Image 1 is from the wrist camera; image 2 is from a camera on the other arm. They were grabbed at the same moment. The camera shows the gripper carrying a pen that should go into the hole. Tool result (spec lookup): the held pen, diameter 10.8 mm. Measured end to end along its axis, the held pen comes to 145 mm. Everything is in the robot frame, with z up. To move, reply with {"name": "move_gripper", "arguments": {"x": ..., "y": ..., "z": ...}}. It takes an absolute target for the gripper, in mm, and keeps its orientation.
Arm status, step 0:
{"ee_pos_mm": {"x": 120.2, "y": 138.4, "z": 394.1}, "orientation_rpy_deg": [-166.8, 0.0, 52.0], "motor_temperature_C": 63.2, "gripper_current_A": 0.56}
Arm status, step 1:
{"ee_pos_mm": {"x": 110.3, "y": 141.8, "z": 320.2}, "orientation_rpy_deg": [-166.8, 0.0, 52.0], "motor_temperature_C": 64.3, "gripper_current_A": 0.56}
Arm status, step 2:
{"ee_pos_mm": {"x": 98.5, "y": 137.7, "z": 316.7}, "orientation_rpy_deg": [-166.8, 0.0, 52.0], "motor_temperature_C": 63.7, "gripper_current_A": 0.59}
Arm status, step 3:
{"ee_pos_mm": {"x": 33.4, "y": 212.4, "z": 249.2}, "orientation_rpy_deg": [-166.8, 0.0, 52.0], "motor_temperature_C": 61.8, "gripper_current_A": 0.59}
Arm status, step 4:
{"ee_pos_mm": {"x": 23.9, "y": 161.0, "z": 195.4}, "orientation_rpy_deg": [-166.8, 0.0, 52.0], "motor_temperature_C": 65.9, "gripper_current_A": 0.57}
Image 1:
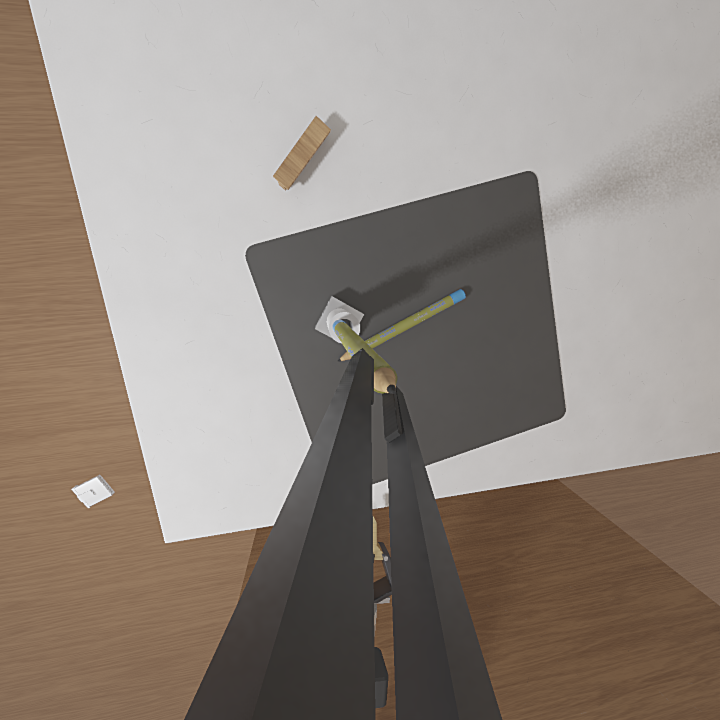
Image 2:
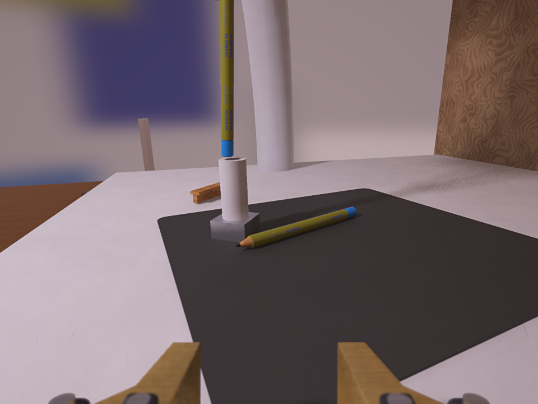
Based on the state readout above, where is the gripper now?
{"x": 23.9, "y": 161.0, "z": 195.4}

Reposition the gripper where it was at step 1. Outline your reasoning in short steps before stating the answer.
Now at {"x": 23.9, "y": 161.0, "z": 195.4}
Move by {"x": 86.4, "y": -19.2, "z": 124.8}
x: 23.9 + 86.4 = 110.3
y: 161.0 - 19.2 = 141.8
z: 195.4 + 124.8 = 320.2
Answer: {"name": "move_gripper", "arguments": {"x": 110.3, "y": 141.8, "z": 320.2}}
